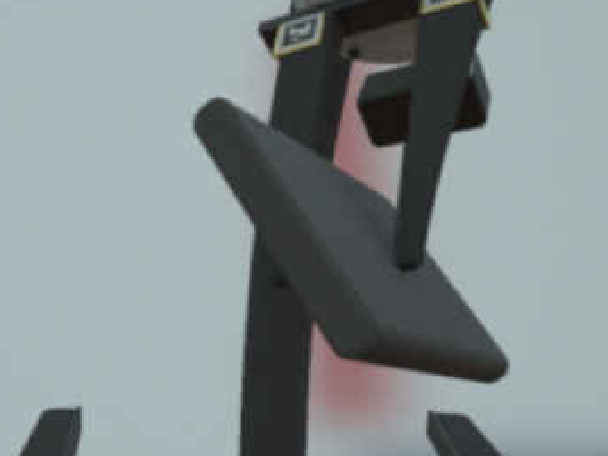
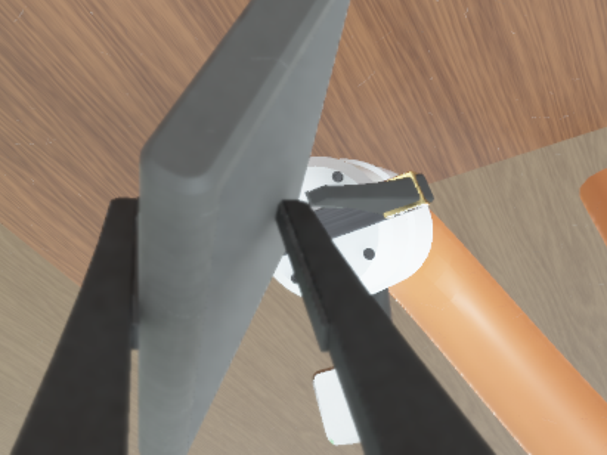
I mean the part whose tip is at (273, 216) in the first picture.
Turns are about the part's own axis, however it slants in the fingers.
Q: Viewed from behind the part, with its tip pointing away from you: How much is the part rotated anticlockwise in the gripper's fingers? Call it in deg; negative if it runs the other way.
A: -30

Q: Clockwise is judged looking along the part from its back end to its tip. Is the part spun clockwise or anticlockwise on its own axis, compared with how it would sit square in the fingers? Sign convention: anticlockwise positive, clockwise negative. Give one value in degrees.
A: -30

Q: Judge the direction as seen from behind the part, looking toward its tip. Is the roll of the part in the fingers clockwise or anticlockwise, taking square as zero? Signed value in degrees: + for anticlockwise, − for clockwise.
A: -30

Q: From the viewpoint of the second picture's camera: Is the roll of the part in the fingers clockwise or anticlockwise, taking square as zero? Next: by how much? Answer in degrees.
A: 30° clockwise
